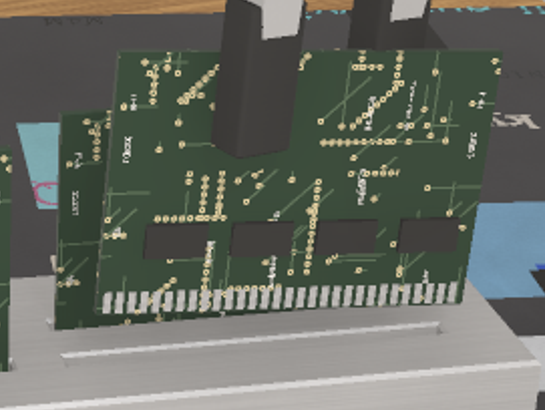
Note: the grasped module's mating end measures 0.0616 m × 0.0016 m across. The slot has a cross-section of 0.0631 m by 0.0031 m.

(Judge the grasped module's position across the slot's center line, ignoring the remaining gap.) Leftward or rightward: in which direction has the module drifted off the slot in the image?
Rightward
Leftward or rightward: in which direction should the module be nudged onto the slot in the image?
Leftward
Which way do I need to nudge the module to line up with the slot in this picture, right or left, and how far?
Left, 3.4 mm
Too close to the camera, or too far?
Too far.
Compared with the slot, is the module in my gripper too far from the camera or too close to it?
It's too far from the camera.
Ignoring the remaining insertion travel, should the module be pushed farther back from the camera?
No.
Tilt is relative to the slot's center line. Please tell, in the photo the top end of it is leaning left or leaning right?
right
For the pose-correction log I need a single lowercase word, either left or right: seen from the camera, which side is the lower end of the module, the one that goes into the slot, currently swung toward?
left
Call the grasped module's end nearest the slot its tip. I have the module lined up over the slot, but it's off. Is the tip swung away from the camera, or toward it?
Toward the camera.
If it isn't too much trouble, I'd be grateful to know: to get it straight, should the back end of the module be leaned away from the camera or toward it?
Toward
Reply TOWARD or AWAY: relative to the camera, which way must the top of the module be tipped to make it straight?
TOWARD
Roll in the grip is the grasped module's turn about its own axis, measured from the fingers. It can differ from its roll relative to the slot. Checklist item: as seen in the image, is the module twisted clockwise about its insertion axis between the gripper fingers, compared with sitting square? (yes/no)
Yes
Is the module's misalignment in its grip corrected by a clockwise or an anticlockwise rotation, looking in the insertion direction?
Anticlockwise
